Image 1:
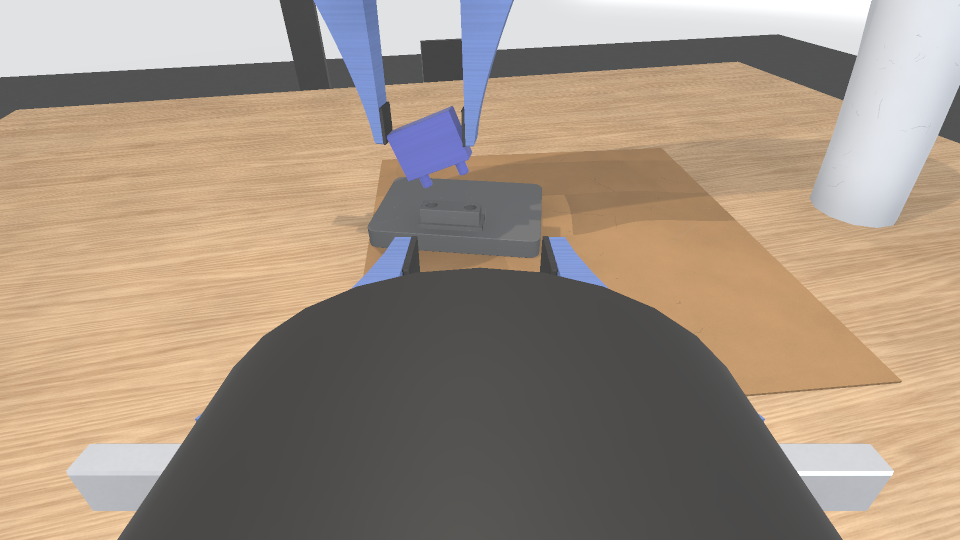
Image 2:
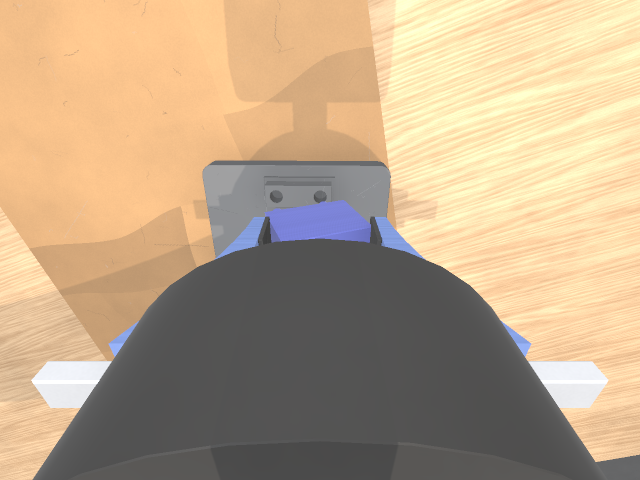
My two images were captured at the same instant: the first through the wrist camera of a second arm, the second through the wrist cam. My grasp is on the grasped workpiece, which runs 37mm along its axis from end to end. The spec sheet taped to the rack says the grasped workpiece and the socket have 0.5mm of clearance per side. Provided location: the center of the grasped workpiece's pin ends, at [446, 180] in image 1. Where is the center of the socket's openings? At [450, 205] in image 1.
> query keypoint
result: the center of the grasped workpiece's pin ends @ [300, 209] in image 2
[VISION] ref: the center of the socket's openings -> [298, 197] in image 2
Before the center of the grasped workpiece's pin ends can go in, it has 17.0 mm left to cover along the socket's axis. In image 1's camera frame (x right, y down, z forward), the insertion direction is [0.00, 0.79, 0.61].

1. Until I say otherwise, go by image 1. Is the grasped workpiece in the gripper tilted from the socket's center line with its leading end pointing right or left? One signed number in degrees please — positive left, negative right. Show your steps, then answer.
Leading end at [446, 180]
30 mm back along its center line: [424, 132]
If it were straight, that would be at [443, 131]
The difference has a component of 19.5 px left
At about 1.77 px/mm, that's 19.5 / 1.77 = 11.0 mm
Its back end leans asin(11.0 / 30) = 22° that way, so its leading end points right
Answer: -22

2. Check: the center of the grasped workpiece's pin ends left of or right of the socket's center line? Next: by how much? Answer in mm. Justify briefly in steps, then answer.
Leading end at [446, 180], socket at [450, 205]
Gap along the axis ≈ 17.0 mm
Pushed straight in, it lands at [447, 204]
Its miss has a component of 3.4 px left
Scale that way ≈ 1.61 px/mm
Offset = 3.4 / 1.61 = 2.1 mm
Answer: Left, 2.1 mm

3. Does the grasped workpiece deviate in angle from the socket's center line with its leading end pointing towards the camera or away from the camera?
Towards

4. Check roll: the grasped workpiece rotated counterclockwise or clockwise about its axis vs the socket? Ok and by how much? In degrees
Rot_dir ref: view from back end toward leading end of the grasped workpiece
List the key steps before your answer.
Across its leading end, its midline runs from [424, 187] to [469, 171]
Matched to the socket, that would run from [424, 187] to [469, 171]
So it's rolled about 0°
Answer: 0°
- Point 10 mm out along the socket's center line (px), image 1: [450, 191]
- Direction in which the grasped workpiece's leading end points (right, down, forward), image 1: [0.38, 0.81, 0.45]
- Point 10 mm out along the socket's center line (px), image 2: [296, 203]
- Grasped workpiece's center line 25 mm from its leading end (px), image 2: [318, 233]
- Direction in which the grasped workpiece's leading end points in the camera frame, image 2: [-0.37, -0.49, 0.79]
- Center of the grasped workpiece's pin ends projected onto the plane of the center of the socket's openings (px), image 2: [302, 198]

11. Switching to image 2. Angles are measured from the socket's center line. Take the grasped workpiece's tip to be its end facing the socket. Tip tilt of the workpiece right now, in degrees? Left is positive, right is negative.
+24°

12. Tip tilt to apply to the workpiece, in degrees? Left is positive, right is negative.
-24°
